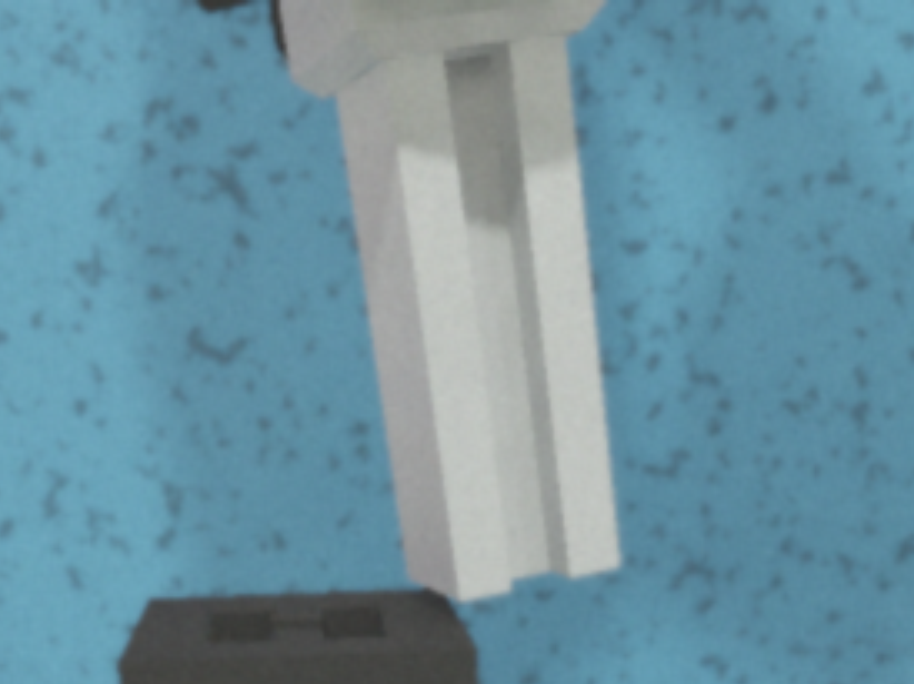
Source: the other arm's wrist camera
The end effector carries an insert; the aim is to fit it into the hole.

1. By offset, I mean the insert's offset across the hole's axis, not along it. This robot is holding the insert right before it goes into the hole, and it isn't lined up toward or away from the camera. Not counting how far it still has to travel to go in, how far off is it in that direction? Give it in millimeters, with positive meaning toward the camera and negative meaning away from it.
-2.0 mm
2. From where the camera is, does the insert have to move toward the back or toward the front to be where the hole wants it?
front
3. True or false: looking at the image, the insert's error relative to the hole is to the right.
True
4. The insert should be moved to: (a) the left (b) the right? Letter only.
a
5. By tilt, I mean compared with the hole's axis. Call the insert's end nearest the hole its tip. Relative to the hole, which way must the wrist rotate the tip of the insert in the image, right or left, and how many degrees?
Left, 8 degrees
